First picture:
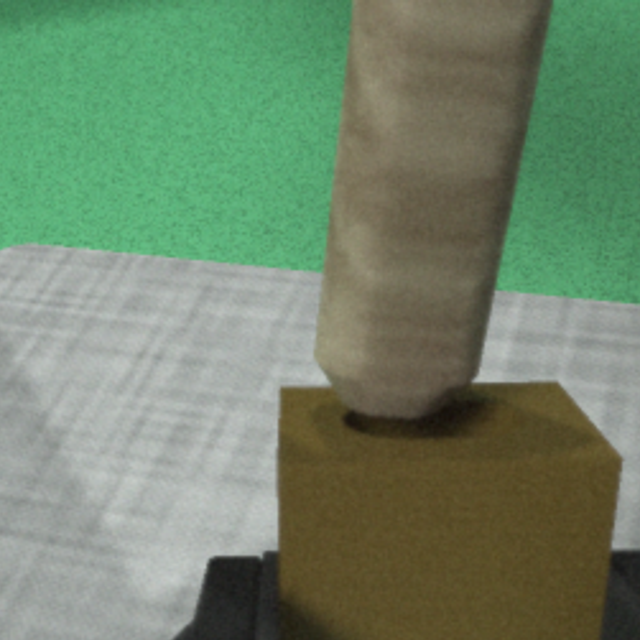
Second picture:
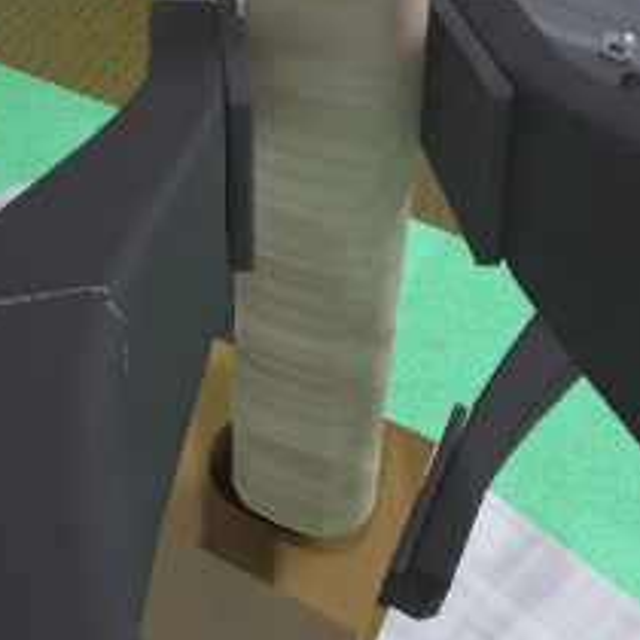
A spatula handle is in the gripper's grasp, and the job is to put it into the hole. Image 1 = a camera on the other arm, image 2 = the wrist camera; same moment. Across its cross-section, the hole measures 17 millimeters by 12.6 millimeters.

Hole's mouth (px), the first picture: (431, 418)
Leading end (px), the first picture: (389, 403)
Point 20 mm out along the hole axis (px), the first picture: (442, 191)
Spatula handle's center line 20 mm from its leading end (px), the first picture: (423, 183)
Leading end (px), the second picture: (302, 503)
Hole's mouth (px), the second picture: (280, 472)
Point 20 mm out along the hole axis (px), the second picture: (298, 377)
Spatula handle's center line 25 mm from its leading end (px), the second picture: (311, 353)
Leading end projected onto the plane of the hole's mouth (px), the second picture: (301, 507)
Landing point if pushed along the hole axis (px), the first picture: (389, 411)
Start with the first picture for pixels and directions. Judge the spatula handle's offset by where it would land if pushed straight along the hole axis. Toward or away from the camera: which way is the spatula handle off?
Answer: Away from the camera
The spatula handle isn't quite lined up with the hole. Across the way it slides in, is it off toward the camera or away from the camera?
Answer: away
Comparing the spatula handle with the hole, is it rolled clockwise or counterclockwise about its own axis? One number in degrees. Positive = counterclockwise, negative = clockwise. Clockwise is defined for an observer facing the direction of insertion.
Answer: 4
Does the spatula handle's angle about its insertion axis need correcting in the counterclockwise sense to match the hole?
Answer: No.
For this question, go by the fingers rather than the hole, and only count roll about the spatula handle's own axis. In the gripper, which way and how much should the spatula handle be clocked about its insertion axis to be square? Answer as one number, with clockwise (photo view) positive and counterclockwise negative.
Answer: -25°
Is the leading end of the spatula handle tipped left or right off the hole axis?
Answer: Left
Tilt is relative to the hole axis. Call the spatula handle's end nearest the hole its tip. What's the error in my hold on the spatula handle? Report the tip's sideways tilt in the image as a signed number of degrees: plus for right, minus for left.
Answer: -7°
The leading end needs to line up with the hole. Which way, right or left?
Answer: Right
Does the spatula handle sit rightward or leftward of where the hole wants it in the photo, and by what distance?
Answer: Leftward, 4.1 mm
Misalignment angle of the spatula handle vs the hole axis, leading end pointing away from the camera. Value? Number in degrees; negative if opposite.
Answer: 5
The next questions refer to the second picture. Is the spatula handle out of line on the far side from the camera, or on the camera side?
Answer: On the camera side, 3.5 mm.
